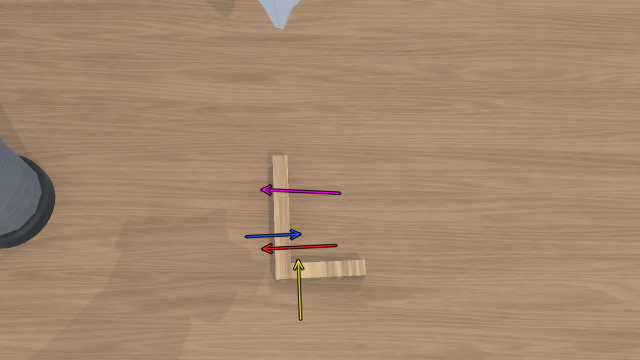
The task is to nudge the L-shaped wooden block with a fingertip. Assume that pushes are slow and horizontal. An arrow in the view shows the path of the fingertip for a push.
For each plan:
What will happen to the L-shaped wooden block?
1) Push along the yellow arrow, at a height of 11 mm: It slides along with almost no turn.
